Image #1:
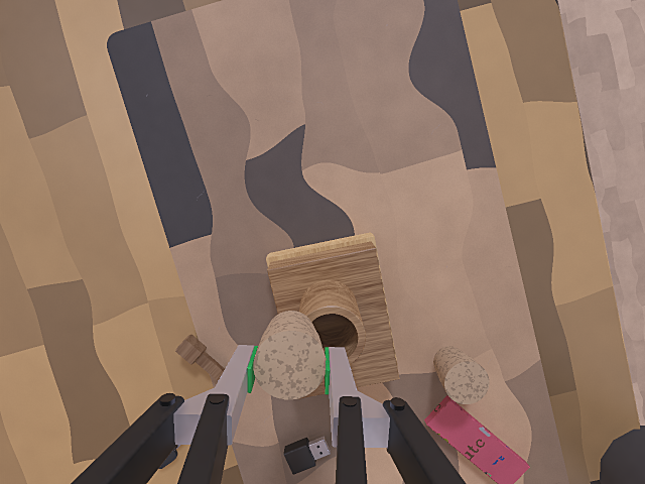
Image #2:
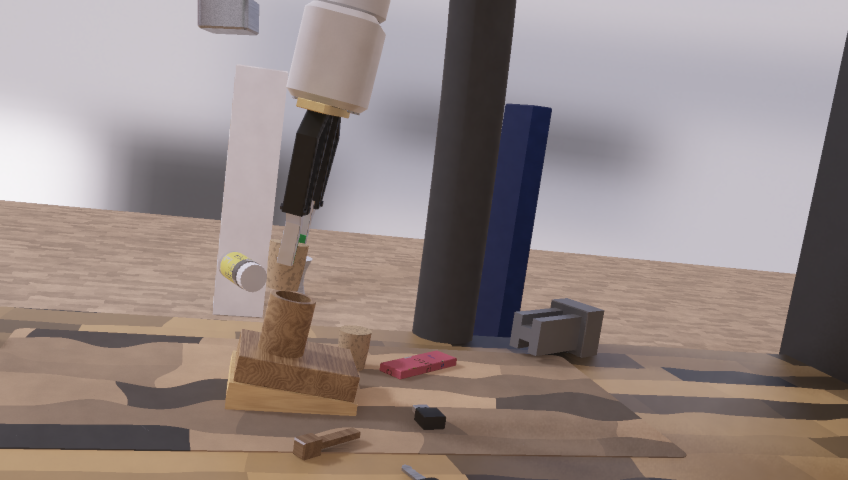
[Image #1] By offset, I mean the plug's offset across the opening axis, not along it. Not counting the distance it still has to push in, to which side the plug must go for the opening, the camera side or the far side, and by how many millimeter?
To the far side, 6.7 mm.

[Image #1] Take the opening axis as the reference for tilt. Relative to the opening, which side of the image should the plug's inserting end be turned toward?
Right

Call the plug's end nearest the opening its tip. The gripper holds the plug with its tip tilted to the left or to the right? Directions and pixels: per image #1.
The tip is tilted to the left.

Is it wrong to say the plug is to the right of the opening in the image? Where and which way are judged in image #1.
Yes

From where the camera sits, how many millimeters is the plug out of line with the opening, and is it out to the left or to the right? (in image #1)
19.8 mm, to the left

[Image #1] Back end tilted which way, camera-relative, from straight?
Toward the camera.

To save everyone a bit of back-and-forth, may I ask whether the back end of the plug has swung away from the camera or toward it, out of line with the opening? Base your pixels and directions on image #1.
Toward

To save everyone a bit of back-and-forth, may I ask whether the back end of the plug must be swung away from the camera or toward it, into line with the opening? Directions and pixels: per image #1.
Away
